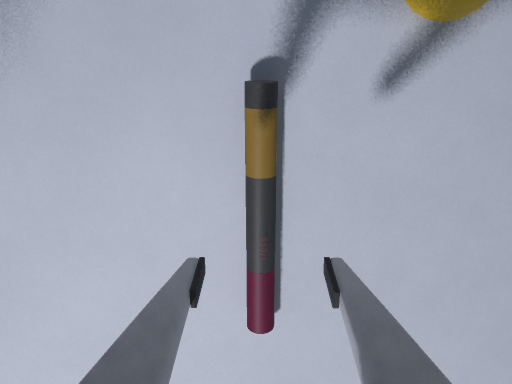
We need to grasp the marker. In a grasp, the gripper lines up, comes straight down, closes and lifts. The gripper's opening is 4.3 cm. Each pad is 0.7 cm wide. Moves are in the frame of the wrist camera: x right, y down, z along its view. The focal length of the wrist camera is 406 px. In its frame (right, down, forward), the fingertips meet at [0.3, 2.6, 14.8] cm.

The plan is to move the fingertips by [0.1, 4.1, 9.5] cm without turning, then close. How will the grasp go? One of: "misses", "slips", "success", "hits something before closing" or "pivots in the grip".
success

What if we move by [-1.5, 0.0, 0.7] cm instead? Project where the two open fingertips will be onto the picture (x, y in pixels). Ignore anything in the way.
[169, 260] and [282, 260]

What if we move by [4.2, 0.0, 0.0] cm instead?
[320, 264] and [439, 264]

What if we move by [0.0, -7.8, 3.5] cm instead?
[215, 76] and [310, 76]
